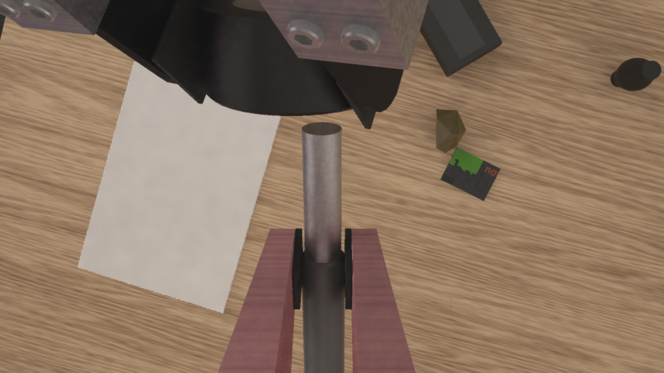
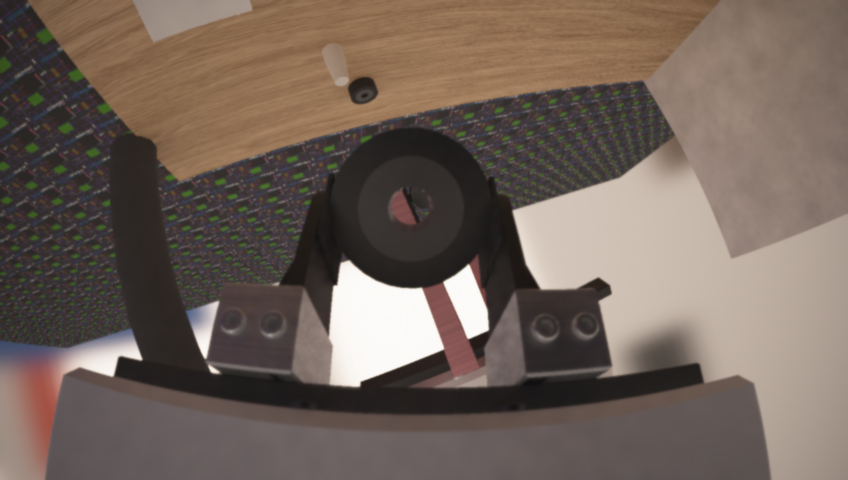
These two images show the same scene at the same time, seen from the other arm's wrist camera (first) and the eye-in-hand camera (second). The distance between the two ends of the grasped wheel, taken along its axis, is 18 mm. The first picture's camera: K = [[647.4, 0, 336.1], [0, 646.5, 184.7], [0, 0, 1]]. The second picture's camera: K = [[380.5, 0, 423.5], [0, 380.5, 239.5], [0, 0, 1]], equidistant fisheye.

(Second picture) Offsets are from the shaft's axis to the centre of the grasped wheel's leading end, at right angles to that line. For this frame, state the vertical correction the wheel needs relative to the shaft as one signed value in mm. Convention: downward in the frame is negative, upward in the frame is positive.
+3.0 mm

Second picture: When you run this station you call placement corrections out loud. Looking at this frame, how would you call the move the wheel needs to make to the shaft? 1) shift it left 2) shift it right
2

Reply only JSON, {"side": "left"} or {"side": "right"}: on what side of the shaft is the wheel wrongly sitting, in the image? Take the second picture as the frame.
{"side": "left"}
